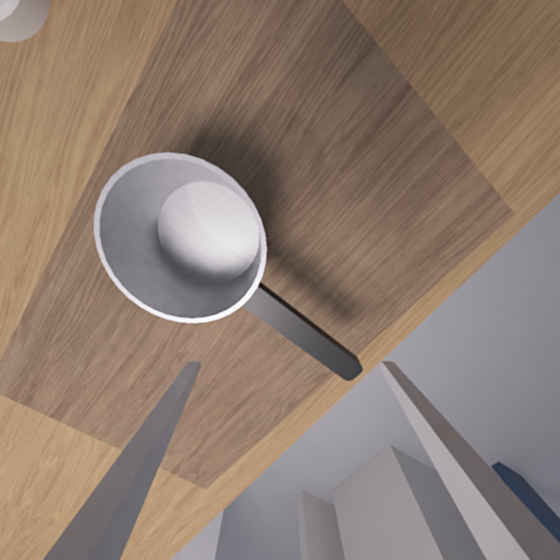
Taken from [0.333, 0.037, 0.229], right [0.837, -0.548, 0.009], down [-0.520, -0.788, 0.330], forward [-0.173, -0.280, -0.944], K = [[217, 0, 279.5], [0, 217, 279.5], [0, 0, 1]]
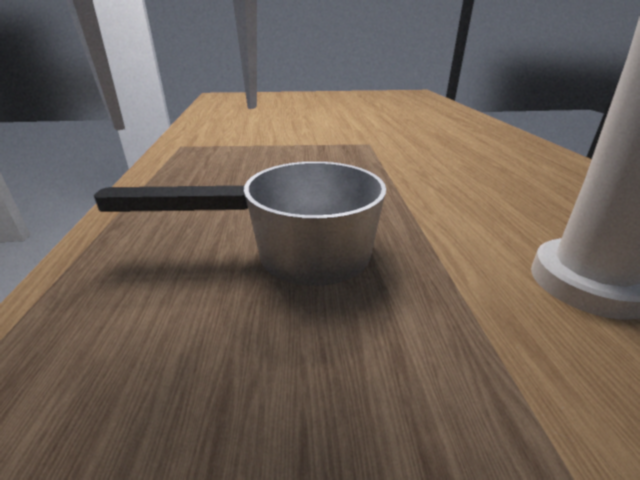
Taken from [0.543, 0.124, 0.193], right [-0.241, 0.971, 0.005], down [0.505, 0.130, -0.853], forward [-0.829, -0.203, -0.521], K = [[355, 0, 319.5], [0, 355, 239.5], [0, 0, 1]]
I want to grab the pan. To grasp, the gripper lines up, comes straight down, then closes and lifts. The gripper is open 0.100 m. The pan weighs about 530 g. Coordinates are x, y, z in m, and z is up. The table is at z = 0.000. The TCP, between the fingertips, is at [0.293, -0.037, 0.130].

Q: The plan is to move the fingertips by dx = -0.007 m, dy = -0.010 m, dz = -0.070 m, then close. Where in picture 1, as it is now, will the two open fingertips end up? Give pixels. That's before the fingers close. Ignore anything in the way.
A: [229, 319] and [342, 319]

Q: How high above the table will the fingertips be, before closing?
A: 0.060 m

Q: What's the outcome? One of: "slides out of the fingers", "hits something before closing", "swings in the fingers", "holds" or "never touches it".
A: swings in the fingers
